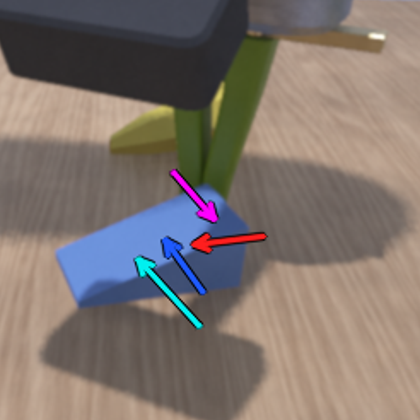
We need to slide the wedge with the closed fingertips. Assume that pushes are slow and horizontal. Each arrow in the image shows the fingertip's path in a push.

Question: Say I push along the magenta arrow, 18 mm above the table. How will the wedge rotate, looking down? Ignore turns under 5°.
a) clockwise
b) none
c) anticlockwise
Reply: a
